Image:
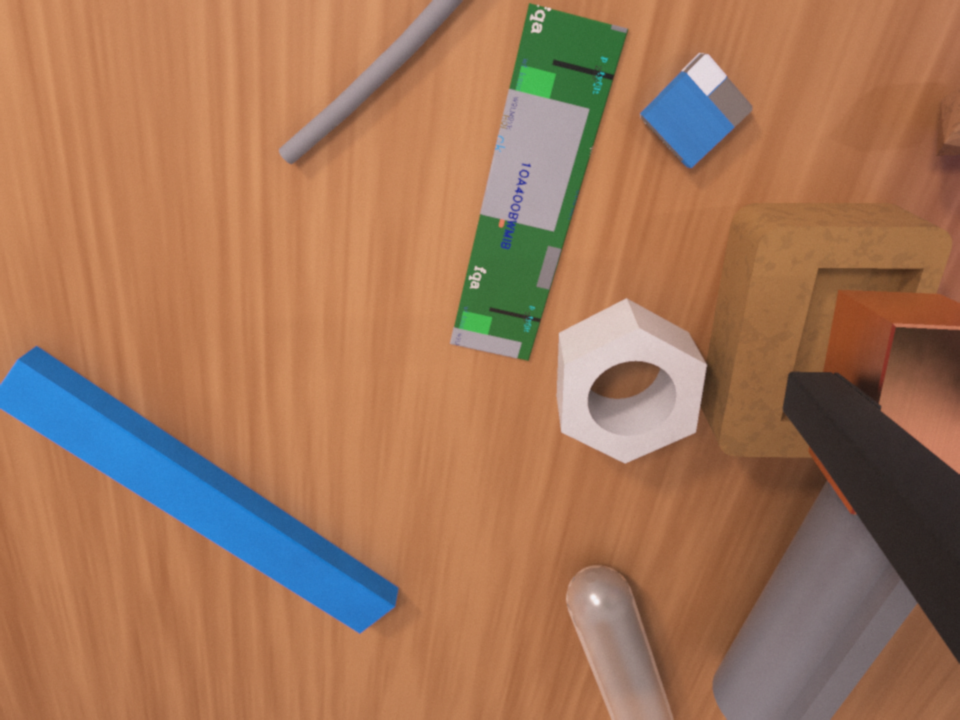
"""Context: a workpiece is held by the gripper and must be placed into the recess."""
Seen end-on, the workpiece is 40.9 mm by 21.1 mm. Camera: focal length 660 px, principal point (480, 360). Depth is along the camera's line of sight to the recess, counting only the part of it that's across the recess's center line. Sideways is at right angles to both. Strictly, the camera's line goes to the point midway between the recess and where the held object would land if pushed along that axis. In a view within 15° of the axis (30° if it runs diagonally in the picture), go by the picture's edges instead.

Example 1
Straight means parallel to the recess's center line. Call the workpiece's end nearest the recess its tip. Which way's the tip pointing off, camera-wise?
Away from the camera.
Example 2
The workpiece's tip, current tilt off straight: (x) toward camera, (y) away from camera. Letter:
y
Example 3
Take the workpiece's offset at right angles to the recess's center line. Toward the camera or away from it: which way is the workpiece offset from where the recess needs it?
Toward
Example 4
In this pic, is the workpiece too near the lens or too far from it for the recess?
Too near
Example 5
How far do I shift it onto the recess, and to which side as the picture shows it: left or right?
0.7 mm to the right
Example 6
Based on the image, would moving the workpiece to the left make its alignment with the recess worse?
Yes
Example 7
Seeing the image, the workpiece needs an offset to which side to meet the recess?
The right
